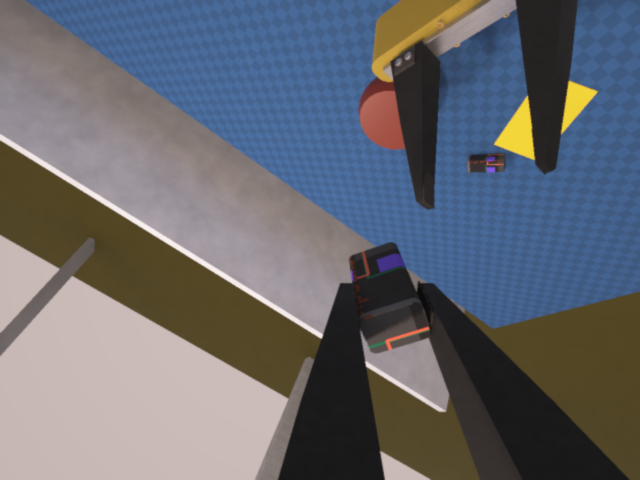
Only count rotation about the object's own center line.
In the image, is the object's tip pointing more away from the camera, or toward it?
Away

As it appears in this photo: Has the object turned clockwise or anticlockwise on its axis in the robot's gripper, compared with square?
Anticlockwise

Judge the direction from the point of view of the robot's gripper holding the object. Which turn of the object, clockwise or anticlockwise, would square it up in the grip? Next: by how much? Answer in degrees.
21 degrees clockwise
